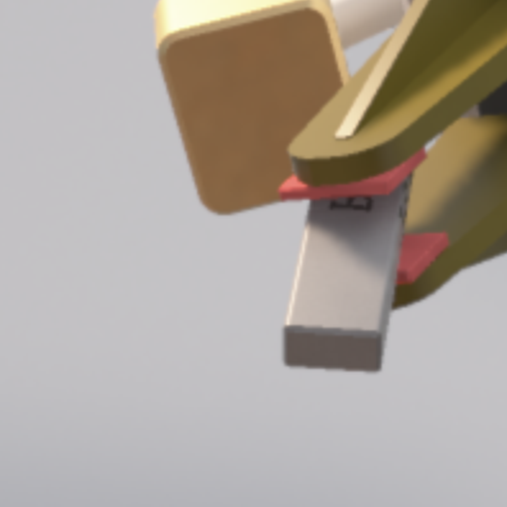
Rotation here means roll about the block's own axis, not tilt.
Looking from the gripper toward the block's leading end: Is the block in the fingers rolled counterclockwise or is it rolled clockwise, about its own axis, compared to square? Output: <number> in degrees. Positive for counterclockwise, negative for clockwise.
16
